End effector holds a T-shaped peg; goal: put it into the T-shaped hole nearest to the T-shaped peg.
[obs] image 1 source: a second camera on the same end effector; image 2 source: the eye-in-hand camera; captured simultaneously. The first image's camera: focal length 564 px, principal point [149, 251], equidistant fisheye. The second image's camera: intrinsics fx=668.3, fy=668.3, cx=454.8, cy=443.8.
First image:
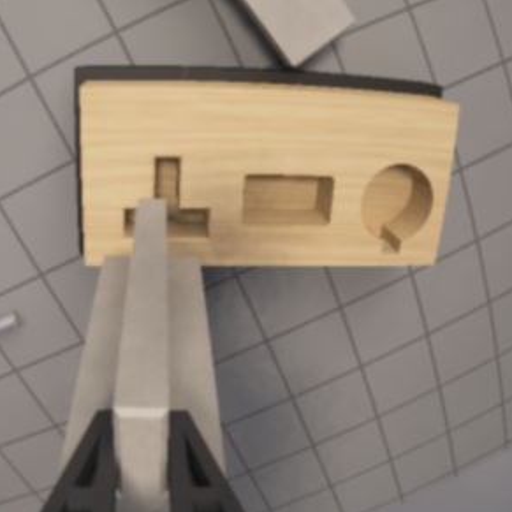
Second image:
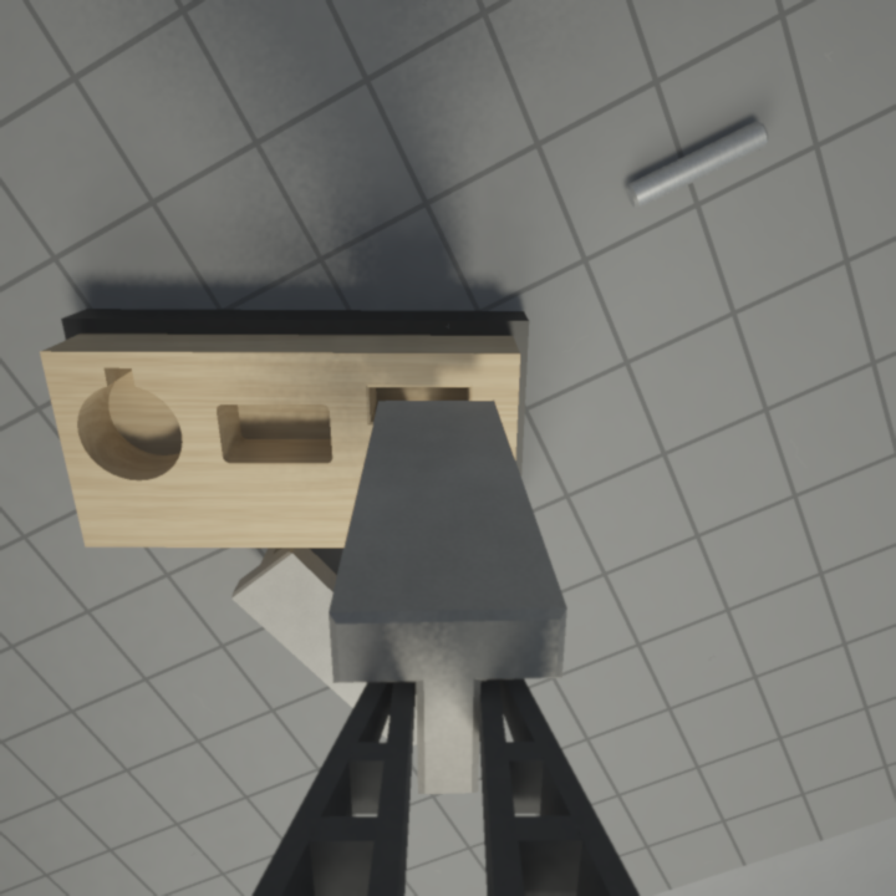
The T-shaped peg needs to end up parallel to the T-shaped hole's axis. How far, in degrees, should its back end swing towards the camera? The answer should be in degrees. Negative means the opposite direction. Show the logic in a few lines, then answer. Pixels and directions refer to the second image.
If it were straight, the T-shaped peg would be seen about 23° from end-on
It's seen about 21° from end-on
Its back end leans 23 - 21 = 2° nearer to the camera, so its tip points further from the camera
So: -2
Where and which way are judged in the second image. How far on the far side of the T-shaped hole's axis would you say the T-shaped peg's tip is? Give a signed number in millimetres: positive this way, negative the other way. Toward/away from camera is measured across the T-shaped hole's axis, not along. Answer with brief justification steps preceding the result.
The second image: tip at [436, 453], T-shaped hole at [419, 434]
The first image: tip at [151, 242], T-shaped hole at [166, 199]
Let g be the gap along the axis, d the offset away from the second image's camera, and s the offset to the right in the second image
s ≈ 6.2 mm
In the second image it looks 5.2 mm out along the axis: 0.37 g + 0.93 d - 0.03 s = 5.2
In the first image it looks 14.9 mm out along the axis: 0.29 g - 0.93 d - 0.21 s = 14.9
Solving: g = 32.7 mm, d = -7.2 mm
So: -7.2
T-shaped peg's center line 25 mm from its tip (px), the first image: [150, 273]
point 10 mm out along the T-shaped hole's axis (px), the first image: [167, 206]
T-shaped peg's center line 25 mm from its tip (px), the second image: [438, 485]
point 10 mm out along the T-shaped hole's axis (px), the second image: [418, 445]
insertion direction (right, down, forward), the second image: [-0.01, -0.38, 0.93]
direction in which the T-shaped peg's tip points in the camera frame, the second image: [-0.04, -0.34, 0.94]
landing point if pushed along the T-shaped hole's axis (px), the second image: [438, 417]
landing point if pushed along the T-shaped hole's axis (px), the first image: [150, 214]
